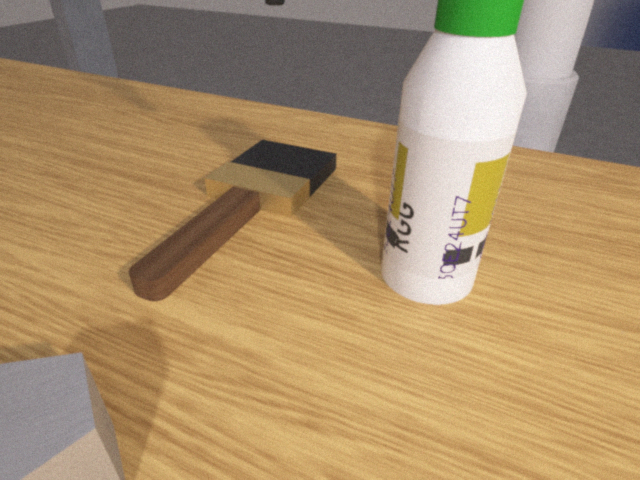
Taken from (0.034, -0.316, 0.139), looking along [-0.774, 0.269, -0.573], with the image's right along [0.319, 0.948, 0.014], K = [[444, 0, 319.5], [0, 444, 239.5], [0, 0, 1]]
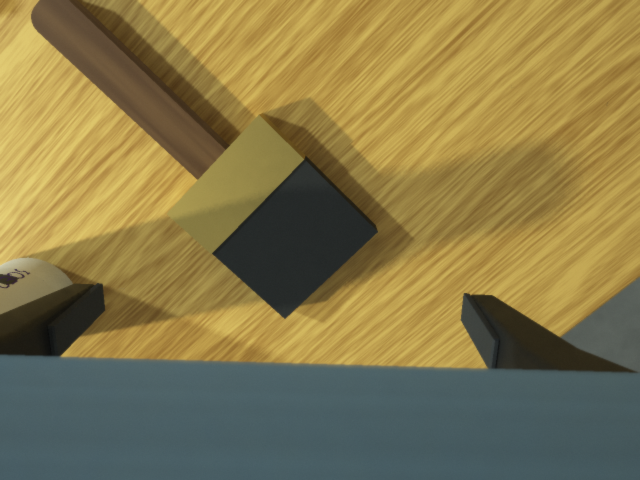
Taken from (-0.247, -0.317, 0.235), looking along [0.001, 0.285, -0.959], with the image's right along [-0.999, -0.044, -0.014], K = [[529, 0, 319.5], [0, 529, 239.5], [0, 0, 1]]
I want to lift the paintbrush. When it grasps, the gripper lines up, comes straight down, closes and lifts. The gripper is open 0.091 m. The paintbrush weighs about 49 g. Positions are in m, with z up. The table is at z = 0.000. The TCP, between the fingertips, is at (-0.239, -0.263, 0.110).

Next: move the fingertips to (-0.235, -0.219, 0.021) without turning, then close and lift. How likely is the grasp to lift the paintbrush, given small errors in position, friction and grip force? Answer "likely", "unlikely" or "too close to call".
unlikely
